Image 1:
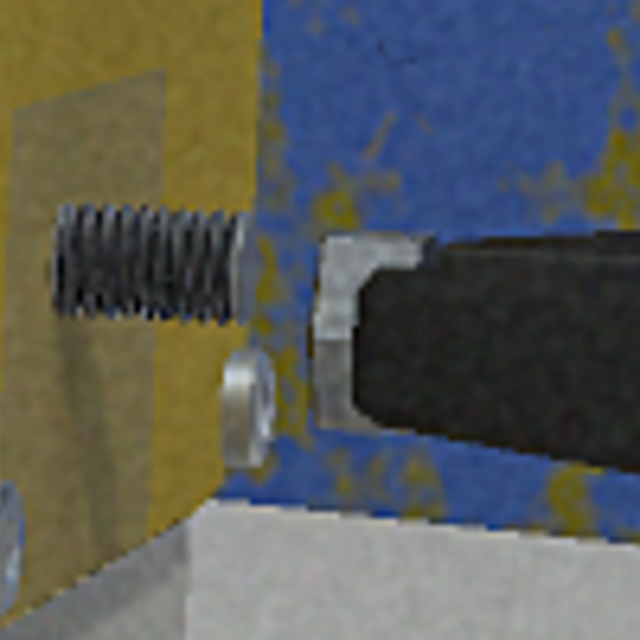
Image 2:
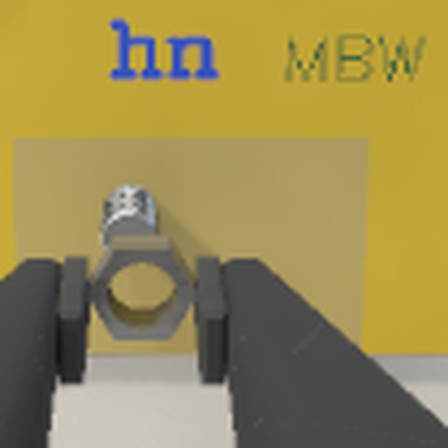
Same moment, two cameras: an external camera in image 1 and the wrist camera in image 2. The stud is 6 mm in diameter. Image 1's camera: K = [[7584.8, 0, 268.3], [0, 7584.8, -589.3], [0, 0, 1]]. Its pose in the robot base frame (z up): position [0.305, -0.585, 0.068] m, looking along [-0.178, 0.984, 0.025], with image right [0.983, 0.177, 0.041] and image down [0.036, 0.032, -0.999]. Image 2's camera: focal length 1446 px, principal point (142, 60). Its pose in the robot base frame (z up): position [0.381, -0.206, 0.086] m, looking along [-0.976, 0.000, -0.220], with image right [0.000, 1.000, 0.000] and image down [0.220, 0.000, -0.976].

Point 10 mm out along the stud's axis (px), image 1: (445, 280)
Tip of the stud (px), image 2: (128, 238)
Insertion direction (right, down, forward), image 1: [-0.98, -0.04, 0.18]
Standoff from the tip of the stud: 3.8 mm
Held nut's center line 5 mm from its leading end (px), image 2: (142, 295)
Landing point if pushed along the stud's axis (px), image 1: (252, 323)
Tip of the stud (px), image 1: (249, 269)
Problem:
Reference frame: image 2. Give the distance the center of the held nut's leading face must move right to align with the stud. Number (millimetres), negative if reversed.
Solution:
-1.4
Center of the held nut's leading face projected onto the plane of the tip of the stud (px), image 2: (142, 264)
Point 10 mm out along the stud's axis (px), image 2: (128, 273)
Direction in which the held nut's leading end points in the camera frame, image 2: [0.00, -0.22, 0.98]
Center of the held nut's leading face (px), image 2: (142, 277)
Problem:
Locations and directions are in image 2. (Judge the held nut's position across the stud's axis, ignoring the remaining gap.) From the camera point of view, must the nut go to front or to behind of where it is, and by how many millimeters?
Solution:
To front, 2.8 mm
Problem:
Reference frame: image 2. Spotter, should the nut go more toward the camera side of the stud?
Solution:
Yes
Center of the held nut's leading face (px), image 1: (325, 327)
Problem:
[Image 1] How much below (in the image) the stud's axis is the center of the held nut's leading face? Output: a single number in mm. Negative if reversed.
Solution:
2.7
